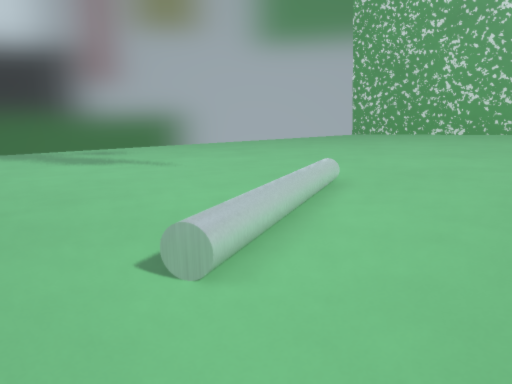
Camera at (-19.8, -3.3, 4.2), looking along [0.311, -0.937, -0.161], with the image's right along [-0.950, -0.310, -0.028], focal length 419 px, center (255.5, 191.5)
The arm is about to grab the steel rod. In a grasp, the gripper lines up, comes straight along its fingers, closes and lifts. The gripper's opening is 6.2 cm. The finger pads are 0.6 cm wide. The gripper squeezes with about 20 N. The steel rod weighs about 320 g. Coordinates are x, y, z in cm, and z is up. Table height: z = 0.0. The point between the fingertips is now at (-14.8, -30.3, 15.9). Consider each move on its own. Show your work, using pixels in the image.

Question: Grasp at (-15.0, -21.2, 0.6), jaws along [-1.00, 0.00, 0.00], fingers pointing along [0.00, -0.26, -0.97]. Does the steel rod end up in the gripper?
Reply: Open fingertips: (217, 201) and (351, 205)
Their height above the table: 0.6 cm
Way in: clear.
The fingers overlap it by 1.1 cm from their tips.
Width at the pads: 1.6 cm
Once gripped, the pads press on it head-on.
Weight: about 320 g
Center of mass: (288, 192)
The pads can hold that.
Answer: Yes

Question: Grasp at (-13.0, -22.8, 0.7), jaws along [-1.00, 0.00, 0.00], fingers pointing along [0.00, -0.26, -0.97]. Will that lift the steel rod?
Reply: Open fingertips: (193, 192) and (312, 195)
Their height above the table: 0.7 cm
Way in: clear.
The fingers overlap it by 1.0 cm from their tips.
Width at the pads: 1.5 cm
Once gripped, the pads press on it head-on.
Weight: about 320 g
Center of mass: (288, 192)
The pads can hold that.
Answer: Yes.
